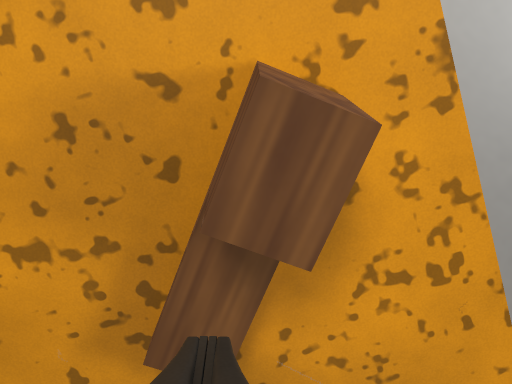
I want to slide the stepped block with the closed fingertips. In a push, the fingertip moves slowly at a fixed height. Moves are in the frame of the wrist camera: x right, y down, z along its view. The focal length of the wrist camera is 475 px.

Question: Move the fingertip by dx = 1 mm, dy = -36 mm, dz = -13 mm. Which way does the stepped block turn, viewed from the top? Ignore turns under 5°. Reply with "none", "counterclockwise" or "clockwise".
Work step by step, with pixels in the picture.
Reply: The push goes from (208, 352) to (209, 210).
In the picture, it goes mostly up.
The center of mass is at (255, 207). Projected to the push's height, it's at (256, 242).
The push's line passes left of the center of mass.
Pushing up, left of the center of mass, turns it clockwise.
Answer: clockwise
